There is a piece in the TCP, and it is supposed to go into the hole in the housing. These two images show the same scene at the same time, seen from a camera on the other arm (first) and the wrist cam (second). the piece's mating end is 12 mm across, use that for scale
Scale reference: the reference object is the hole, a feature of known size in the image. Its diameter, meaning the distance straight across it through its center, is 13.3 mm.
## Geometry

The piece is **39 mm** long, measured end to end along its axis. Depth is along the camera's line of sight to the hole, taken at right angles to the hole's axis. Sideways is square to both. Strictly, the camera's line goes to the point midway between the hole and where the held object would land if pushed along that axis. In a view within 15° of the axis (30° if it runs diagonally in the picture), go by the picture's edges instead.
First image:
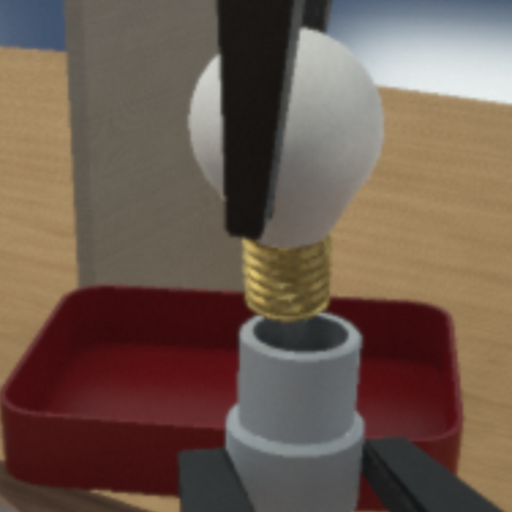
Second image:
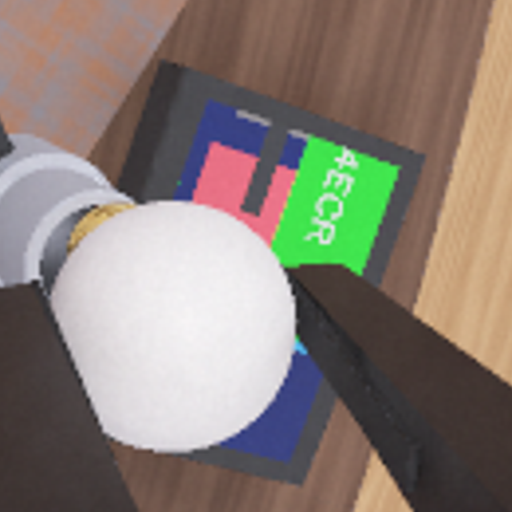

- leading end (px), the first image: [287, 299]
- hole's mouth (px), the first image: [300, 332]
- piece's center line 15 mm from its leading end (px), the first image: [287, 203]
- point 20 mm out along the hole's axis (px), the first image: [307, 192]
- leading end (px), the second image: [116, 251]
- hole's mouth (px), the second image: [93, 261]
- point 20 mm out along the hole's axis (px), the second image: [170, 310]
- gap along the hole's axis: 4.3 mm
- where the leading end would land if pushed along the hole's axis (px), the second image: [100, 241]
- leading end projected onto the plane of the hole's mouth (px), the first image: [286, 327]

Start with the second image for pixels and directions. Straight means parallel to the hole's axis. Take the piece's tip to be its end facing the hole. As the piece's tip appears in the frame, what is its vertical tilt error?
Tip tilted up

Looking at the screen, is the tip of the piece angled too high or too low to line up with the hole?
Too high

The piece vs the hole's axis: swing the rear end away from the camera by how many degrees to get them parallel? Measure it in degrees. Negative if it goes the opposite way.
+10

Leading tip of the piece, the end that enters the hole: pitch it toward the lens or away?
Toward the lens

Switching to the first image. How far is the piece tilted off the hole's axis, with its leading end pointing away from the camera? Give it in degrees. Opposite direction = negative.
+13

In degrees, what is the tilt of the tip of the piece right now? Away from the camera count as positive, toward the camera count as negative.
+13°
